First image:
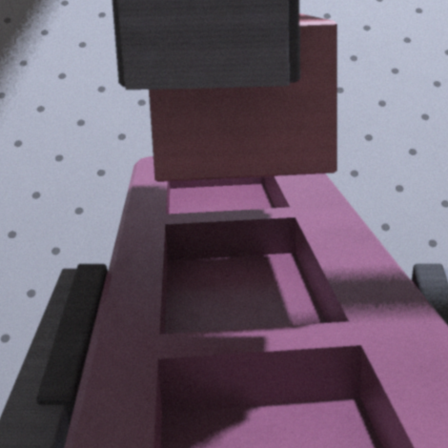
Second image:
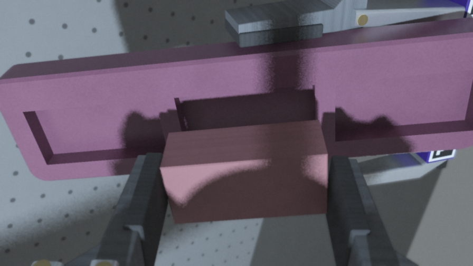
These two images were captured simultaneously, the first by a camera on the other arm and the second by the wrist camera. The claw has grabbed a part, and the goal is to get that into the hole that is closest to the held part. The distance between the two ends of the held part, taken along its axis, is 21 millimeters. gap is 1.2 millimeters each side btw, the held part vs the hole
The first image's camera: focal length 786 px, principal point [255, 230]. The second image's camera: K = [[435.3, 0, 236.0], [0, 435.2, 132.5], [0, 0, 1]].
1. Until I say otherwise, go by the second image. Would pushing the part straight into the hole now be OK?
Yes. It's lined up and straight, so slide it straight in.
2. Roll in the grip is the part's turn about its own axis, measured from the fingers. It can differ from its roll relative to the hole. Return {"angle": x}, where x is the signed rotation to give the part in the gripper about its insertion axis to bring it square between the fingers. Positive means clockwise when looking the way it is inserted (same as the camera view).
{"angle": 7}
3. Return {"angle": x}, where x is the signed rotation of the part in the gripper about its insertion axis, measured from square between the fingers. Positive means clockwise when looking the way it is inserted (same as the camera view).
{"angle": -7}
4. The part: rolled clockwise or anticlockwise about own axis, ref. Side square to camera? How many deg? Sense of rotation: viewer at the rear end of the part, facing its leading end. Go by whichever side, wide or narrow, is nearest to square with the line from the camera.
6° anticlockwise
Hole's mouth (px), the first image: [240, 264]
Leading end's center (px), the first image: [233, 141]
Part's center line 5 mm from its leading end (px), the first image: [232, 113]
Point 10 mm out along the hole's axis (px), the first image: [238, 211]
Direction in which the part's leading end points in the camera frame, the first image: [0.03, 0.95, 0.30]
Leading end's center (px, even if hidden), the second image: [246, 154]
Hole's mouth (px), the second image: [247, 121]
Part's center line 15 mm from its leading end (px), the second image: [246, 180]
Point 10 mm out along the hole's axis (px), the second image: [246, 134]
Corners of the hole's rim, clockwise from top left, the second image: [173, 97], [314, 84], [316, 143], [186, 153]
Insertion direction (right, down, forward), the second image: [0.03, -0.56, 0.83]
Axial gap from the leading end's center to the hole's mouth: 22.8 mm
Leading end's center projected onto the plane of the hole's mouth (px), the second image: [247, 122]
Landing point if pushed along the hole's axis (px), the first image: [238, 264]
